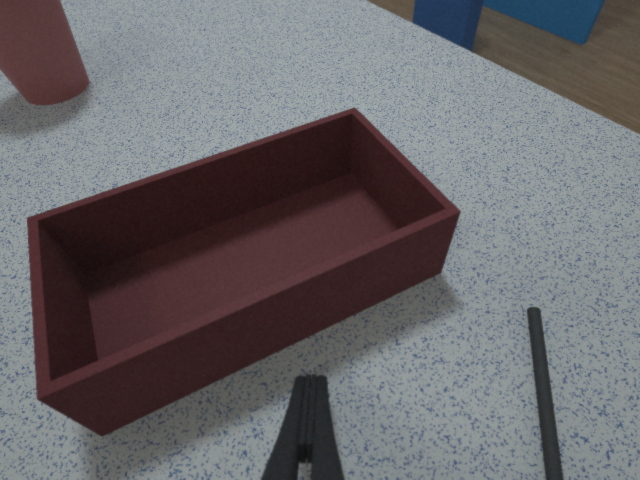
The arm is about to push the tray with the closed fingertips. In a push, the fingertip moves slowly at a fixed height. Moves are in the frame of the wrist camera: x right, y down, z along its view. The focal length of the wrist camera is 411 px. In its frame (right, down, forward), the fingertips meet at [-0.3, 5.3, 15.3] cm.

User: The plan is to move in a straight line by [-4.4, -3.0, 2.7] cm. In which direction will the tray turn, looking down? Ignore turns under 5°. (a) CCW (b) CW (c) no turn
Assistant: b
